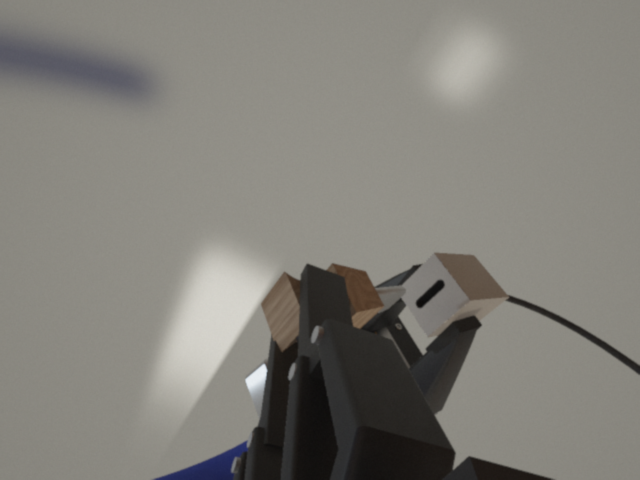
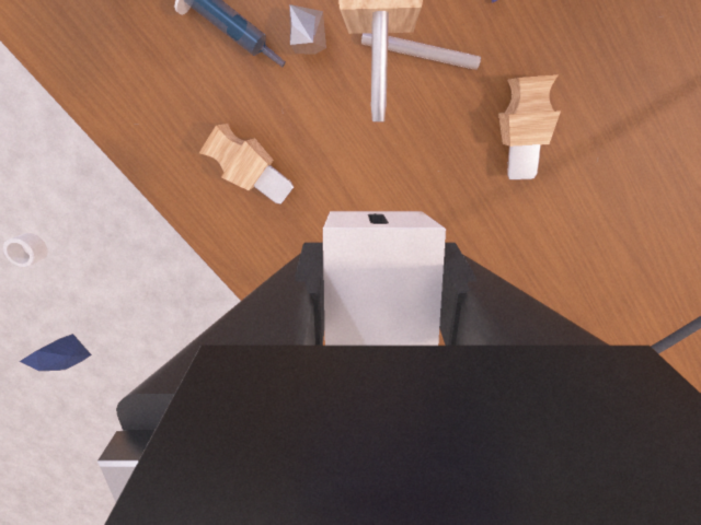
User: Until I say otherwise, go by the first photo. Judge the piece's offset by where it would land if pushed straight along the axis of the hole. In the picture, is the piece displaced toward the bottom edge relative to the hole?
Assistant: Yes
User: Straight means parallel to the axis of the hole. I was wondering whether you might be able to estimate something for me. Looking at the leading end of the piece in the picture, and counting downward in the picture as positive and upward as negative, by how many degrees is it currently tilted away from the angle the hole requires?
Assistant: -2.5°
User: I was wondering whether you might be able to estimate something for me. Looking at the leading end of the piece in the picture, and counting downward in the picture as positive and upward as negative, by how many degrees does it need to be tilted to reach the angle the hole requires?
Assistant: +2.5°
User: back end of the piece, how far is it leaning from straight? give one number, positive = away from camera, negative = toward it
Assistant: +4.0°
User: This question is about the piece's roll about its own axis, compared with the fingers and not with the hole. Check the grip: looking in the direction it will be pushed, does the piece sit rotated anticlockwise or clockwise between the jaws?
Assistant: It sits rotated clockwise between the jaws.
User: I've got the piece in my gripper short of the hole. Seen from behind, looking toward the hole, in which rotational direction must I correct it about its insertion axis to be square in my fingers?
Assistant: Counter-clockwise
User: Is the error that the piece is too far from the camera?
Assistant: Yes
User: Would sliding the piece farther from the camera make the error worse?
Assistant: Yes
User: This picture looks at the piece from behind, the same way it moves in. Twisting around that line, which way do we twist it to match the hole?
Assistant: Counterclockwise.
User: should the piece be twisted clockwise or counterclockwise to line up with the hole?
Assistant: counterclockwise
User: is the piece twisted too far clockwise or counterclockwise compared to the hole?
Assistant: clockwise
